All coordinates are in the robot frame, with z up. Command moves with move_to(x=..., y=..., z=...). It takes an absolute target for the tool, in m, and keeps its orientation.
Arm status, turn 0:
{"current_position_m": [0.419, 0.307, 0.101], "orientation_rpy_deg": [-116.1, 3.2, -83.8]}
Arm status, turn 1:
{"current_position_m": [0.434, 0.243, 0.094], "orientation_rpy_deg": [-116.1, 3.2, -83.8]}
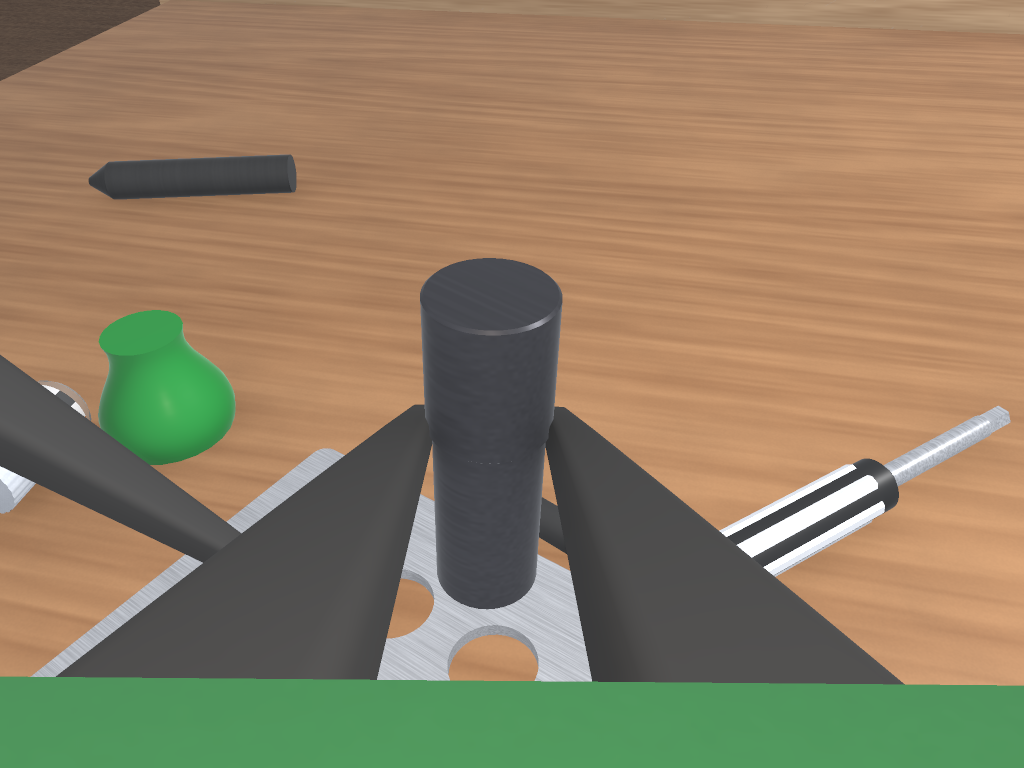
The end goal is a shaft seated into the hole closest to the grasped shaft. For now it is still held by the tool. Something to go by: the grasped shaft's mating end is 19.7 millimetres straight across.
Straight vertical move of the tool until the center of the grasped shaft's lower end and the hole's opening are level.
move_to(x=0.434, y=0.243, z=0.063)
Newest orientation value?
[-116.1, 3.2, -83.8]
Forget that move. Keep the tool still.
move_to(x=0.434, y=0.243, z=0.094)
